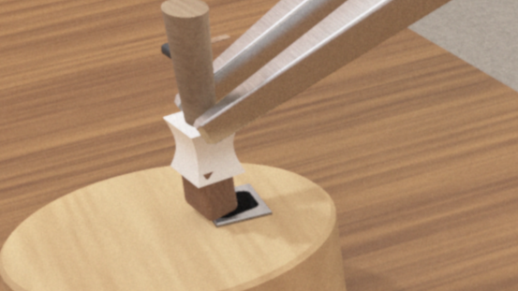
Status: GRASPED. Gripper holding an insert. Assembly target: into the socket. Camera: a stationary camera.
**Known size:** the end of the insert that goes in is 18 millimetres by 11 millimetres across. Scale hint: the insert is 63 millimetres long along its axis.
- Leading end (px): [213, 206]
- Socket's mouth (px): [233, 202]
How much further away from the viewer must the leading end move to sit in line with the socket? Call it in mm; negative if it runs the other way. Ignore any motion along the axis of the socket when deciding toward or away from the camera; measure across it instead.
3
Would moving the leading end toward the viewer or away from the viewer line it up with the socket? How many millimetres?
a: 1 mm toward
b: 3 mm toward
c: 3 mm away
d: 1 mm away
c
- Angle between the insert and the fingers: 64 degrees
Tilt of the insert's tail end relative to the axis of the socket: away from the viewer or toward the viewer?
Toward
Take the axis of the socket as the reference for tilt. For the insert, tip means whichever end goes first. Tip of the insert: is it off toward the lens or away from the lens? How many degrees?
Away from the lens, 3°
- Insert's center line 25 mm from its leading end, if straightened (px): [201, 128]
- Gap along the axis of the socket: 1 mm
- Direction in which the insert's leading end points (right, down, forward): [0.08, 0.90, 0.42]
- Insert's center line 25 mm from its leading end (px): [202, 130]
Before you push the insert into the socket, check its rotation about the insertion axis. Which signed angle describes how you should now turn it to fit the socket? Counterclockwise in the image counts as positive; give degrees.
-11°
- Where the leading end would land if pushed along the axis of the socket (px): [213, 209]
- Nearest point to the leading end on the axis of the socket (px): [232, 199]
